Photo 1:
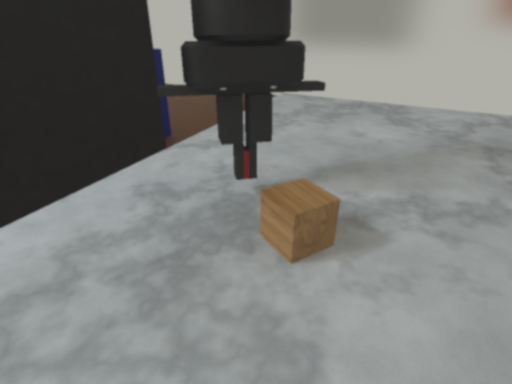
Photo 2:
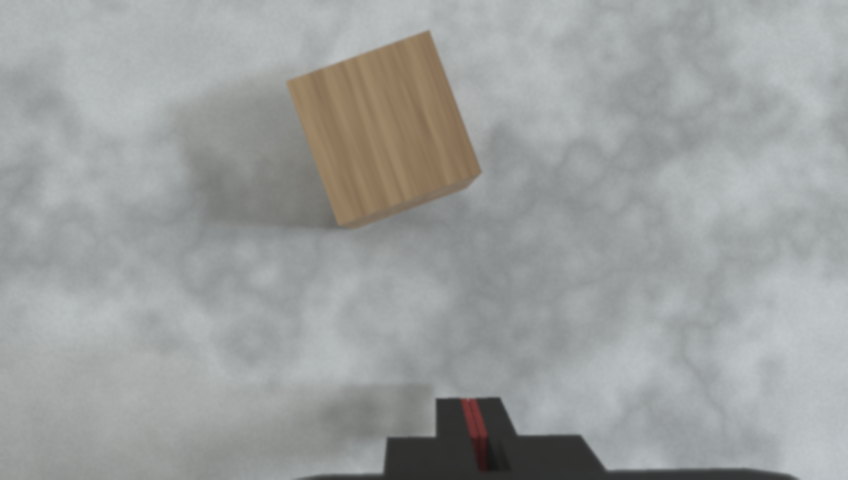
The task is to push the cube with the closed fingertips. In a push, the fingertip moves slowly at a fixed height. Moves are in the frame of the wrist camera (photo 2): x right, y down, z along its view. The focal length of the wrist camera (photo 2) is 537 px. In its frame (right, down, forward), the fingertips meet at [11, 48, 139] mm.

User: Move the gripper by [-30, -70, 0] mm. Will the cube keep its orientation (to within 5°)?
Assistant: No

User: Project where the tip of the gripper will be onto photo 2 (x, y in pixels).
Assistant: [352, 153]

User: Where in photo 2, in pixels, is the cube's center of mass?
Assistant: [387, 141]

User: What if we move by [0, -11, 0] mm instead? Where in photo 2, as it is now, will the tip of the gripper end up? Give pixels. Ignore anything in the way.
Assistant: [467, 381]

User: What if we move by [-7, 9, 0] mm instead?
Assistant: [441, 458]

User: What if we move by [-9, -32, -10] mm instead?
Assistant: [433, 304]
